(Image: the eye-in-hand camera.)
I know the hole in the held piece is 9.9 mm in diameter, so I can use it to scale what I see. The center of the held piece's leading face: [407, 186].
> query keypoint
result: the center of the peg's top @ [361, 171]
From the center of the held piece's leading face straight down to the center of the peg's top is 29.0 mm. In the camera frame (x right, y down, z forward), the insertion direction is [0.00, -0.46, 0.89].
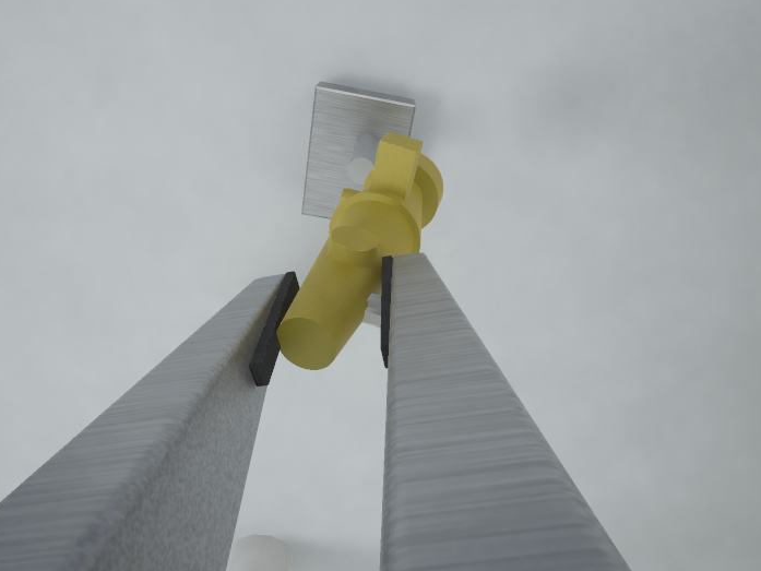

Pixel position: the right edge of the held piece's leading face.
[443, 189]
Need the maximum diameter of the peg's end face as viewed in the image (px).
27 px
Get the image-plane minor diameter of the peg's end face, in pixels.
26 px
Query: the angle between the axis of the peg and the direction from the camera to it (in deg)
15°
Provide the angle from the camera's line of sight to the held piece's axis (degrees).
22°
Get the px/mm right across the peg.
2.9
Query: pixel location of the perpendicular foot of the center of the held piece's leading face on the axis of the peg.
[356, 196]
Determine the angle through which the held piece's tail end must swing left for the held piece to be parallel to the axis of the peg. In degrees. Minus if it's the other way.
-14
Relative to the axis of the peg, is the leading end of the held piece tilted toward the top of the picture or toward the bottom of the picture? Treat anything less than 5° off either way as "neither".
neither
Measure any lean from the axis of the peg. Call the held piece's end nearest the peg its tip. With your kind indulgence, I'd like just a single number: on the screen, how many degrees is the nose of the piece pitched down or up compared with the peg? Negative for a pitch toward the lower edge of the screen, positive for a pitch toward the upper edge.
+3°
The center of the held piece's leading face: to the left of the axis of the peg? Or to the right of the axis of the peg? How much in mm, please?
Right, 14.6 mm
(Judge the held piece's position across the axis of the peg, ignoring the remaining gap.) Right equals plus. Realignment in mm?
-14.6 mm
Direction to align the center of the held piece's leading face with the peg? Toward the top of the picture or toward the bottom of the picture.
Down
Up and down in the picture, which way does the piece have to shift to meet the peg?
Down
